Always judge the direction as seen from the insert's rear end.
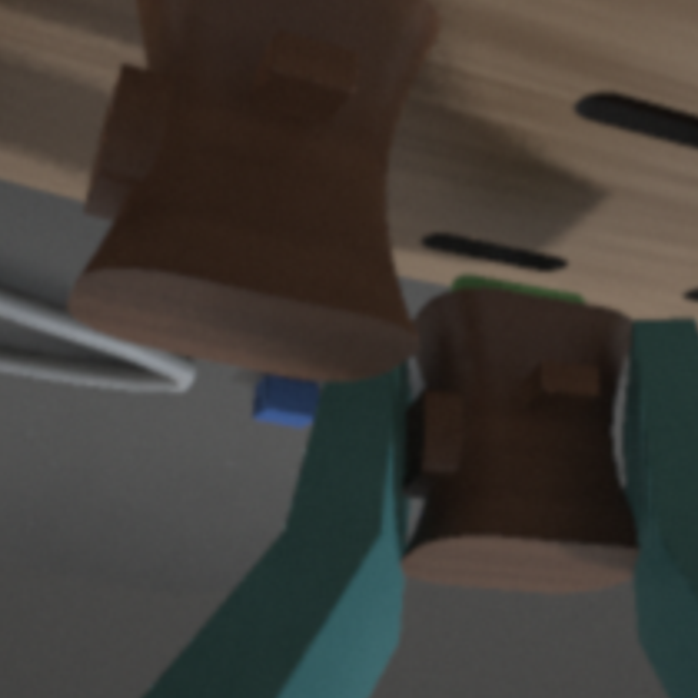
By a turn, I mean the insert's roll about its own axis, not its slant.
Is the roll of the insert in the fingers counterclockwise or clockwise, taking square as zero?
Clockwise
